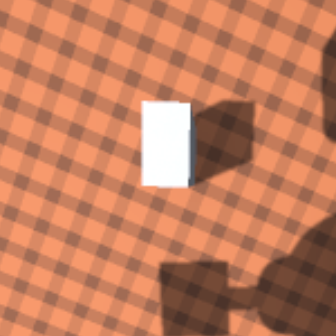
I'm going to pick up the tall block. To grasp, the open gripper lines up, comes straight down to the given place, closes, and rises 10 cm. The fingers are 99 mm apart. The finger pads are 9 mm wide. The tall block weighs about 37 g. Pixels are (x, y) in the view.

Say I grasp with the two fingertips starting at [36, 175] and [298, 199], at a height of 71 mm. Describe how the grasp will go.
It's held firmly, and lifts cleanly.
